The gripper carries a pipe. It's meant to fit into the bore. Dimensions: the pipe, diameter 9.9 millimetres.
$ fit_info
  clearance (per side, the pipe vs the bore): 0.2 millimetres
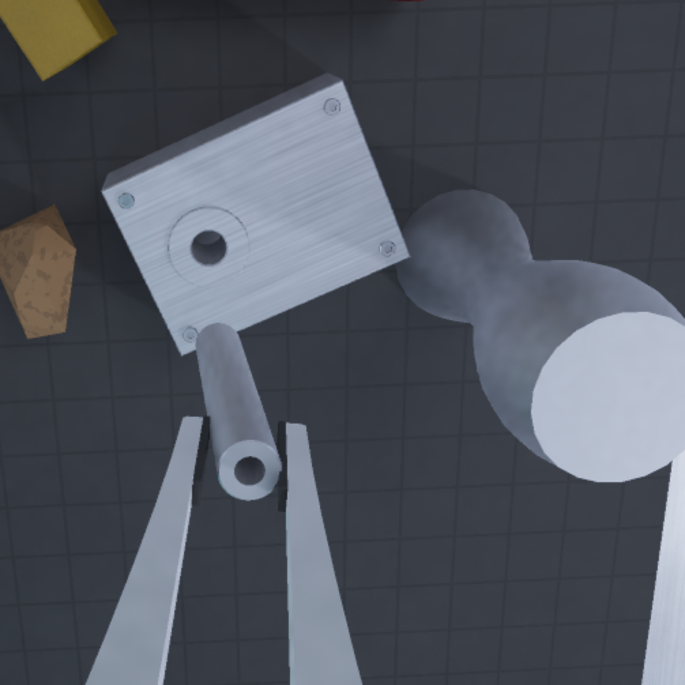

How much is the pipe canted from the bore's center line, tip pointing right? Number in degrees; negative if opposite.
-2
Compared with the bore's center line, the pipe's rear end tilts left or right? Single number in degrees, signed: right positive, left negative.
2
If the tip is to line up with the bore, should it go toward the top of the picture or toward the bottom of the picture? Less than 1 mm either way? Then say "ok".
Up
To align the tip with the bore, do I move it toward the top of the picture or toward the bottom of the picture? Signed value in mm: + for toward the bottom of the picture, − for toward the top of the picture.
-3.4
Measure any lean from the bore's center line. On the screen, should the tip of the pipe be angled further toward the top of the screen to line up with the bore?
Yes
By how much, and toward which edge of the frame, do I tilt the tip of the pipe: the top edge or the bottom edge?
3° toward the top edge
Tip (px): x=218, y=344
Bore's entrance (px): x=208, y=248
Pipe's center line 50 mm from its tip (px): x=237, y=420
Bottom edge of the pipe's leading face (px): x=218, y=366
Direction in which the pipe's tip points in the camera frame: [-0.06, -0.30, 0.95]
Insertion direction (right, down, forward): [-0.03, -0.35, 0.93]
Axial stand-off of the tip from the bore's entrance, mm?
Hard to tell when looking along the axis: probably 72 to 103 mm. A look from the side would help.
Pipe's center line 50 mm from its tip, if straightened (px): x=228, y=435
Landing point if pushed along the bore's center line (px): x=208, y=259
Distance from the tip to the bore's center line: 3.5 mm
